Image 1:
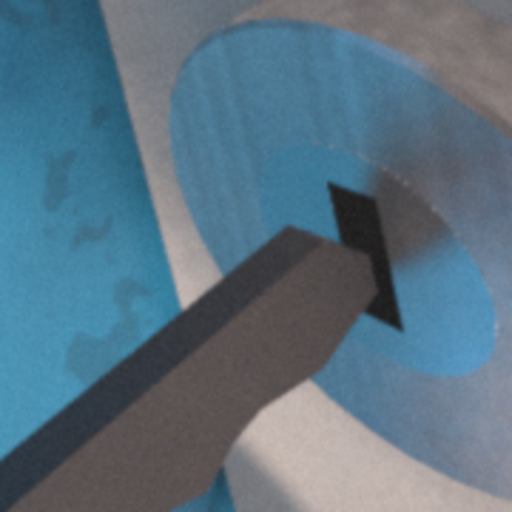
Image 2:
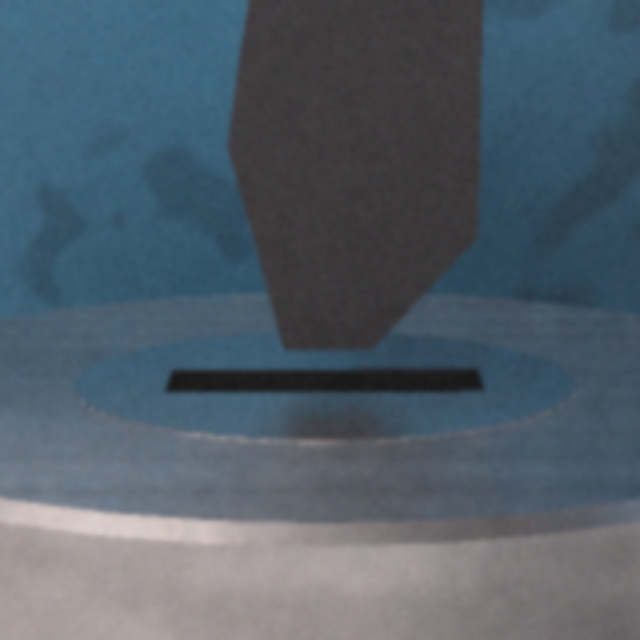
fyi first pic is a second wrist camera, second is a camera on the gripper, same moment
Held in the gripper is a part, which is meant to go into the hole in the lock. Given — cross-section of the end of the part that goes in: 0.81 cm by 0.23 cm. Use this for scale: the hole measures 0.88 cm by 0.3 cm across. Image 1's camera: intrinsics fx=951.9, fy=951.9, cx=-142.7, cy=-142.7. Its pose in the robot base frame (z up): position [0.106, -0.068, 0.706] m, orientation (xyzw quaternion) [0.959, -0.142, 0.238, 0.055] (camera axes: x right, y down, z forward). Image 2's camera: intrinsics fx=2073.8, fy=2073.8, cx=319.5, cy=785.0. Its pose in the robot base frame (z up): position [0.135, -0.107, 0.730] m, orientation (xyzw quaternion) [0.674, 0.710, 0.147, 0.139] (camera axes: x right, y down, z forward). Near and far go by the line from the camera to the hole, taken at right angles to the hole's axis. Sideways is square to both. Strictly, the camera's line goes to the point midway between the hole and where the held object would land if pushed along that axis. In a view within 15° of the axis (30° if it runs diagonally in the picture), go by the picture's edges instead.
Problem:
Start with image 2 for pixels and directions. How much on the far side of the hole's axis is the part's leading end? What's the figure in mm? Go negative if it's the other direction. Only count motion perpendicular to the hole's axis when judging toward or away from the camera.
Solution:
0.0
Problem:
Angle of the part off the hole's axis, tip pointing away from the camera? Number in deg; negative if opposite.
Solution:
0
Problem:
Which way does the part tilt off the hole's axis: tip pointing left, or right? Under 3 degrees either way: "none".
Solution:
none
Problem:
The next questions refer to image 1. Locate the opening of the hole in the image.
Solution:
[365, 255]
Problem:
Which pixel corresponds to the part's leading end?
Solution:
[354, 265]
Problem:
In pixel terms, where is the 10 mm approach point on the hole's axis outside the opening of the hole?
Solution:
[251, 356]
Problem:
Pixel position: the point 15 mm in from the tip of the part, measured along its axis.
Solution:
[171, 426]
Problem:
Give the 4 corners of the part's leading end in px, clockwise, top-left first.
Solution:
[331, 239], [369, 255], [377, 292], [339, 274]
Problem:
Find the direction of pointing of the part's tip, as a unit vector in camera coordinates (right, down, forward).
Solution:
[0.83, -0.35, 0.43]
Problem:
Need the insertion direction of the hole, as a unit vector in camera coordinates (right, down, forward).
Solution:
[0.83, -0.35, 0.43]
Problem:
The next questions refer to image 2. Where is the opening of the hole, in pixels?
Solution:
[324, 382]
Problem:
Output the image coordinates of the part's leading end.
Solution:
[327, 342]
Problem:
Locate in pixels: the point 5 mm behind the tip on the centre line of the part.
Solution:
[326, 156]
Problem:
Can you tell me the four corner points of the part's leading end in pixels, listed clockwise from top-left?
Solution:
[284, 334], [370, 333], [372, 350], [283, 350]
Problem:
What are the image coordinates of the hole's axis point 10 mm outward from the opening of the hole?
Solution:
[324, 2]
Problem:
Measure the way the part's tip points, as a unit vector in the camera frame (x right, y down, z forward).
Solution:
[0.01, 0.92, 0.40]
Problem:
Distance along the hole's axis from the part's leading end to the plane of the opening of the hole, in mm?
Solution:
1.1 mm
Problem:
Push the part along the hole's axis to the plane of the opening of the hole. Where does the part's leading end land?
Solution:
[327, 382]
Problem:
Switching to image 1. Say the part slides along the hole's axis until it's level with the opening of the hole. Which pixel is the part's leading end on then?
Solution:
[366, 254]
